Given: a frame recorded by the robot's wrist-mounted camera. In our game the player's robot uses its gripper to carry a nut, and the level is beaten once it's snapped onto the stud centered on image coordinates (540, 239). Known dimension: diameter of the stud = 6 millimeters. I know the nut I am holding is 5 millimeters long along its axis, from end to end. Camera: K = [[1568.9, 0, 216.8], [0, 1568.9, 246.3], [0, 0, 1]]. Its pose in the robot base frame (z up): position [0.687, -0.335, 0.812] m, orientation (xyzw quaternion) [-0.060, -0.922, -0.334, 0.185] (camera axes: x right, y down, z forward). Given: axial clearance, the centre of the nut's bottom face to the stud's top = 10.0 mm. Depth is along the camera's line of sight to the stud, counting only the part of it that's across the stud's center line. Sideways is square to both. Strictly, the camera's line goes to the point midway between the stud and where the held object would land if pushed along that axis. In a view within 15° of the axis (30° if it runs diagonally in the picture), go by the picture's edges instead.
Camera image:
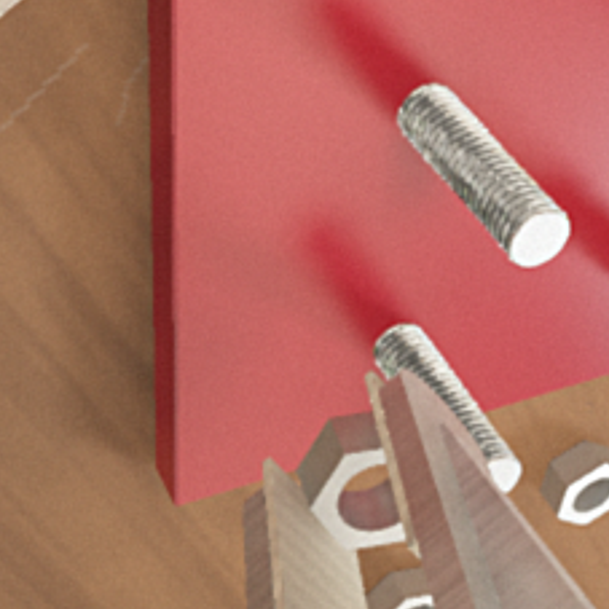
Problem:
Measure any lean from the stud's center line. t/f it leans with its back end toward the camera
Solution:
true

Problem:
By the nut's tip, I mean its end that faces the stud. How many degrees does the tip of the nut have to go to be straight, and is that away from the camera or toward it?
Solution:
13°, toward the camera

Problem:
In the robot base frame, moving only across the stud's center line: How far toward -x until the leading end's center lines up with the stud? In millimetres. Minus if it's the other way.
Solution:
21.4

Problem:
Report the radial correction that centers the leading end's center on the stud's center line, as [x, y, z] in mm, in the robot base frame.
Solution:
[-21.4, -8.7, 0.0]

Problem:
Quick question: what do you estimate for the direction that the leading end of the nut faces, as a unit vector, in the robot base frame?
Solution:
[-0.19, 0.15, -0.97]

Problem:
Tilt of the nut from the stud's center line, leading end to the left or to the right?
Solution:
Right

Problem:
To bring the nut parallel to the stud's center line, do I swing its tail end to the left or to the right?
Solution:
Right
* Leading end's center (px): (361, 457)
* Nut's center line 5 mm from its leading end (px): (378, 497)
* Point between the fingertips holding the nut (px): (358, 457)
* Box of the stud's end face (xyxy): [511, 212, 569, 266]
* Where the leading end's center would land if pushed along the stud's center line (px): (309, 377)
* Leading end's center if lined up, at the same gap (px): (605, 312)
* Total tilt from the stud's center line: 14°
